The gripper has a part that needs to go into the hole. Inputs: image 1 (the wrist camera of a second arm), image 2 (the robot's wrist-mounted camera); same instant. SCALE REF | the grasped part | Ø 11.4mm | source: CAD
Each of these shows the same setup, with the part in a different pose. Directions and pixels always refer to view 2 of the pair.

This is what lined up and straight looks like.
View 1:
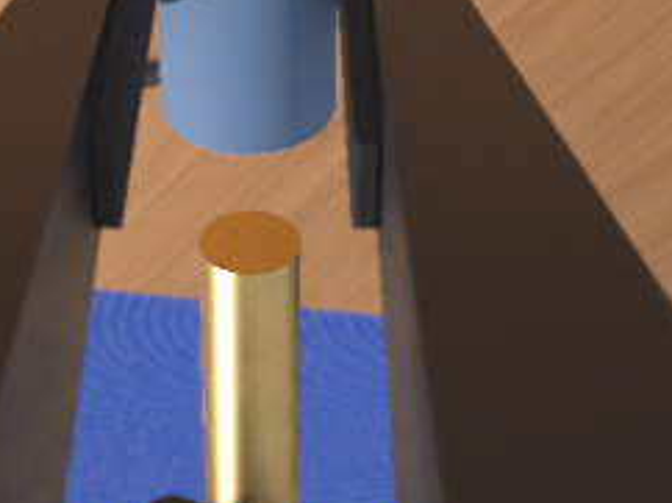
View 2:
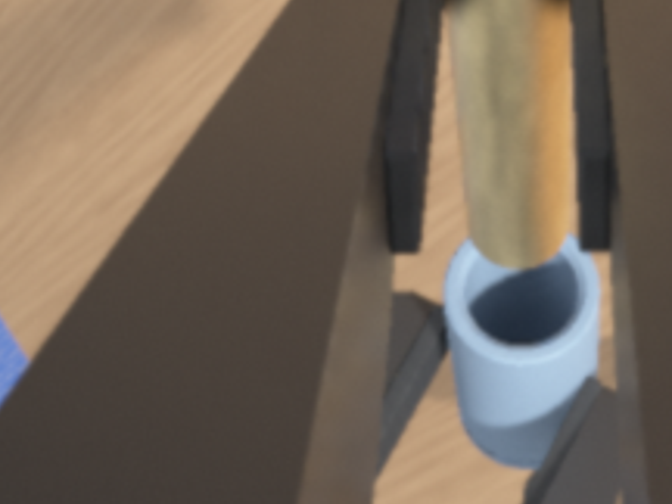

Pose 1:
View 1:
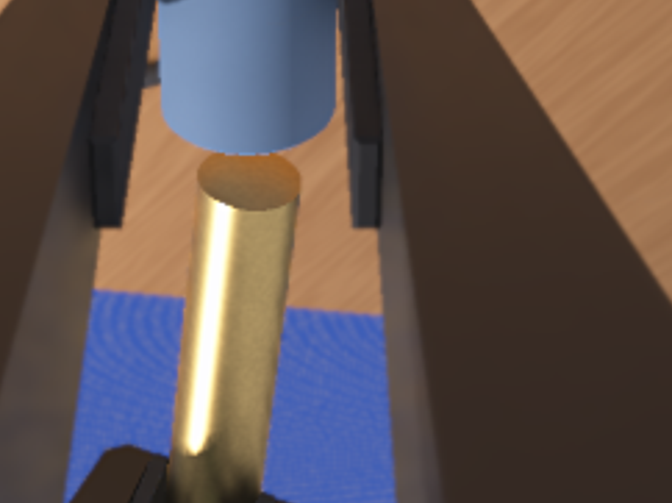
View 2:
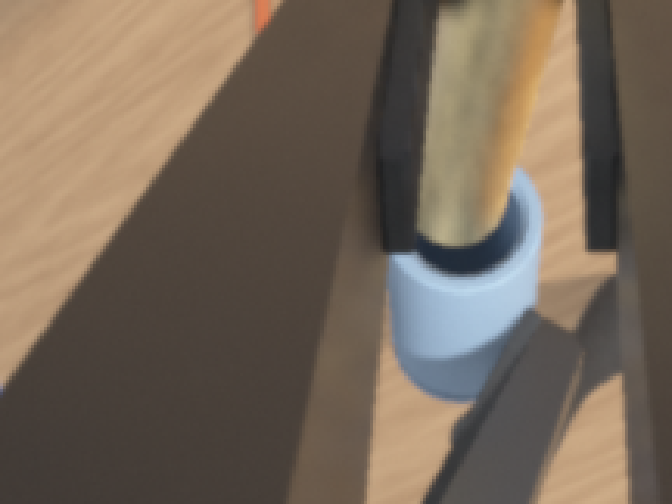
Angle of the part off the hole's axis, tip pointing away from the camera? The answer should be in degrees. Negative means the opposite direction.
2.4
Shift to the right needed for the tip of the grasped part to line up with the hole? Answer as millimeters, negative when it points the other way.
0.9
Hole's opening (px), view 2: x=462, y=215

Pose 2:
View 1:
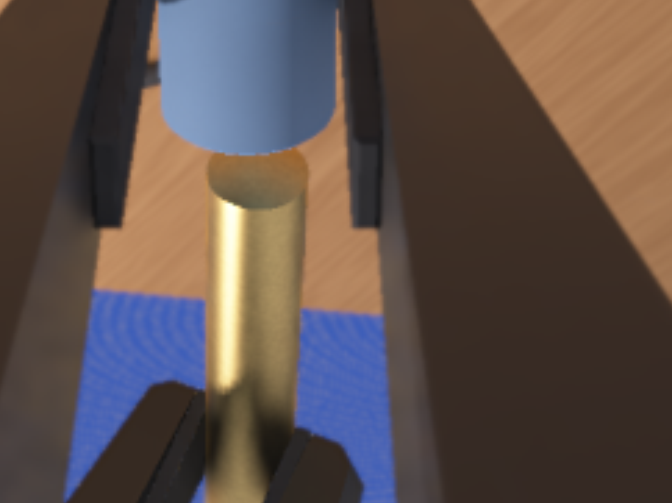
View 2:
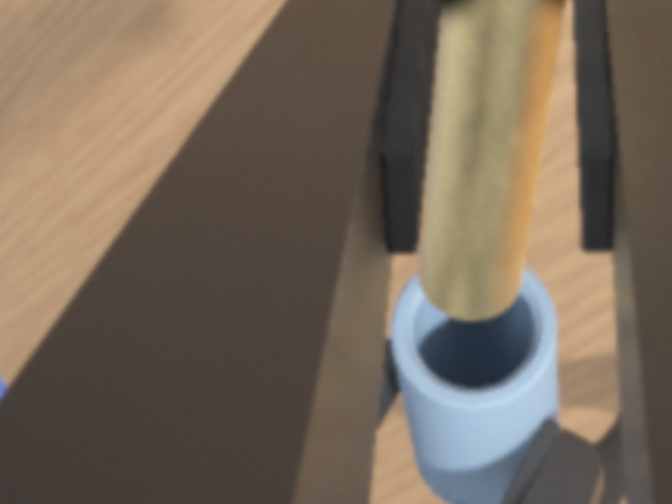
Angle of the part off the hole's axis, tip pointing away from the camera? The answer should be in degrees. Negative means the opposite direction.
-7.4
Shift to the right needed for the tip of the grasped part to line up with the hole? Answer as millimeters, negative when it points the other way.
-0.2
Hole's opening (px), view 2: x=473, y=325

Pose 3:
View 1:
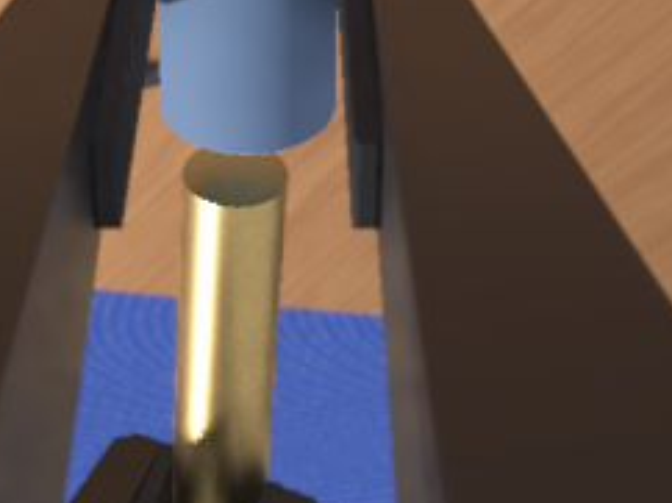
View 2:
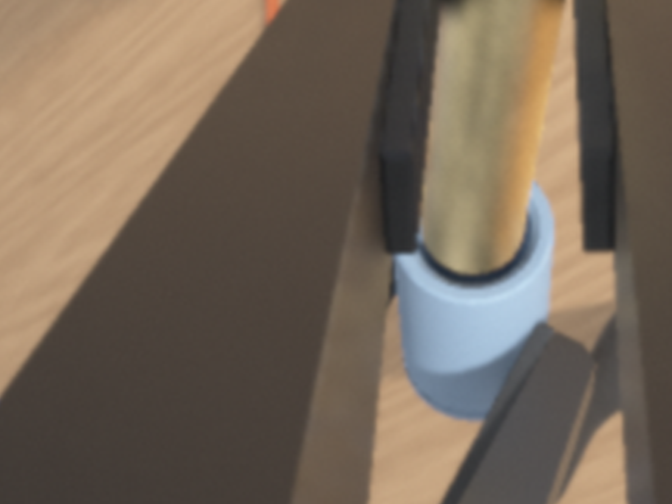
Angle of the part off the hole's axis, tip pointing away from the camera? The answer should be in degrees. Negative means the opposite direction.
-0.4
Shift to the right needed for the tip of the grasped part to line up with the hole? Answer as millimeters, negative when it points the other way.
0.1
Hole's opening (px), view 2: x=472, y=225

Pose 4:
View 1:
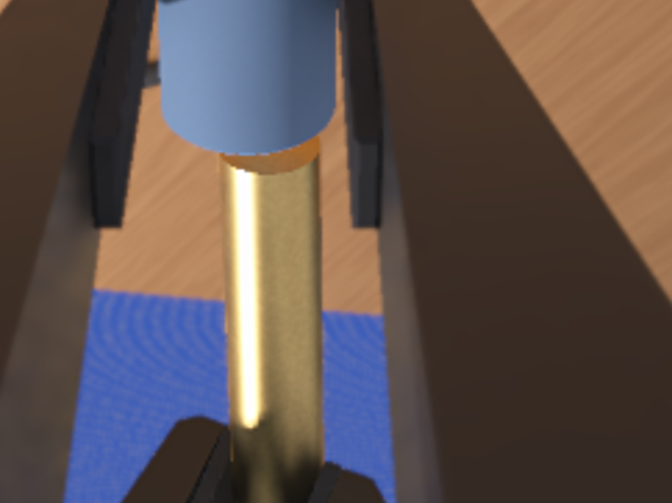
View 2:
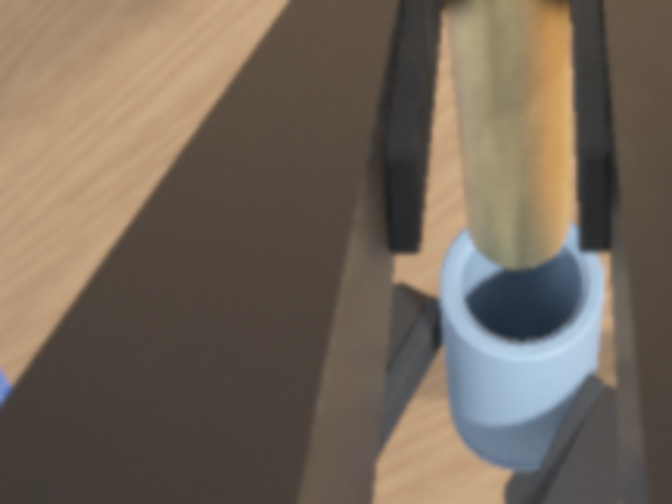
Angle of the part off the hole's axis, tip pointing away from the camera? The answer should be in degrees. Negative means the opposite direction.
0.0
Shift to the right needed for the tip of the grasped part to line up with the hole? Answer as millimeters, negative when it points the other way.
0.4
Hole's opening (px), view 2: x=521, y=280

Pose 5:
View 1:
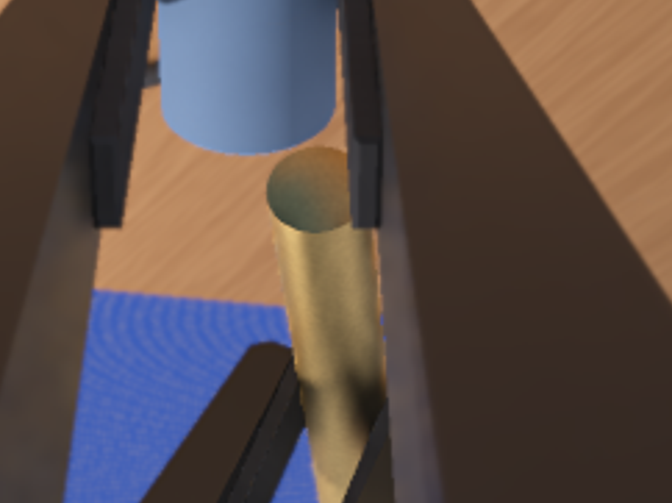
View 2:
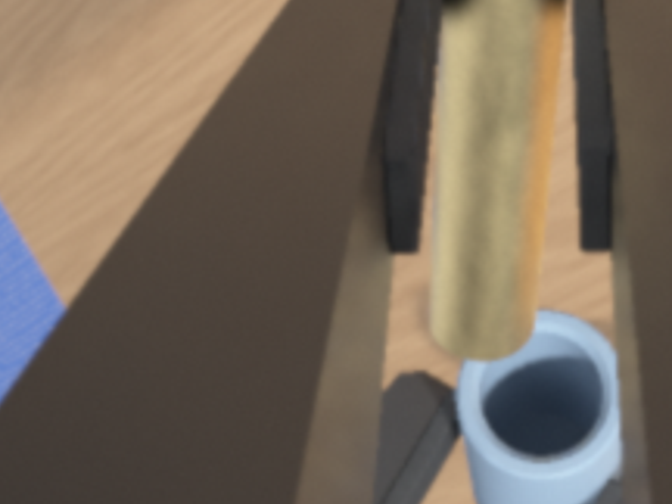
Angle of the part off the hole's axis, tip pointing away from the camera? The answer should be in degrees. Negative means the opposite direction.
-18.6
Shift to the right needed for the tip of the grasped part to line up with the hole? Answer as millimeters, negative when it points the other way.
5.6
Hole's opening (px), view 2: x=541, y=390
